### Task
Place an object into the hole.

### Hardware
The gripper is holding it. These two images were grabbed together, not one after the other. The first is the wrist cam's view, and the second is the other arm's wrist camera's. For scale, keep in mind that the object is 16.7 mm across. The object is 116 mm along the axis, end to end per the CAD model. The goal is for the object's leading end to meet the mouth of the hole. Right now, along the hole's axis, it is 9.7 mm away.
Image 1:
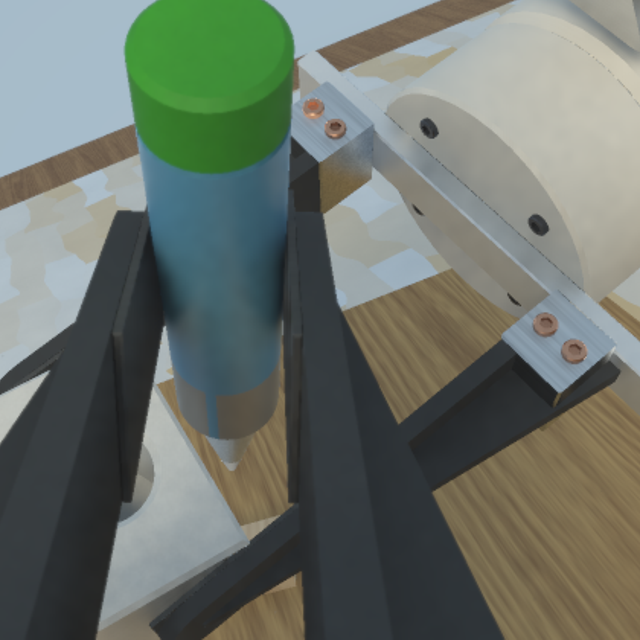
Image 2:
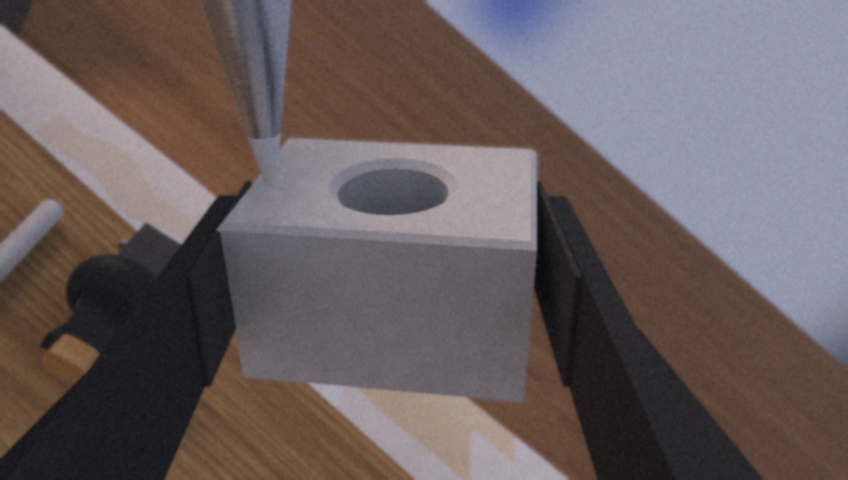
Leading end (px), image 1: [231, 466]
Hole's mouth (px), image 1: [101, 473]
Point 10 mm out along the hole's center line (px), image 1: [95, 454]
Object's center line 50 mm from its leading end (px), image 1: [225, 347]
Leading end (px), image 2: [270, 183]
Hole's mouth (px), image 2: [392, 184]
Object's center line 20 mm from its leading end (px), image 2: [253, 56]
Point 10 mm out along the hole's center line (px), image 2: [391, 134]
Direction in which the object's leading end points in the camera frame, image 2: [0.01, 0.86, 0.51]
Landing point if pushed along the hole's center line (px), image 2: [277, 237]
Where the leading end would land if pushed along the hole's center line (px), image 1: [232, 484]
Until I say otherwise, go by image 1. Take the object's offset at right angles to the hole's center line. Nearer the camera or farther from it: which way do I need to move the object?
Farther from it.
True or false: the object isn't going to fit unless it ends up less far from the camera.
False
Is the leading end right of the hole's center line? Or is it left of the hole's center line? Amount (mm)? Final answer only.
Right, 25 mm
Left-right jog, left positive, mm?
25 mm
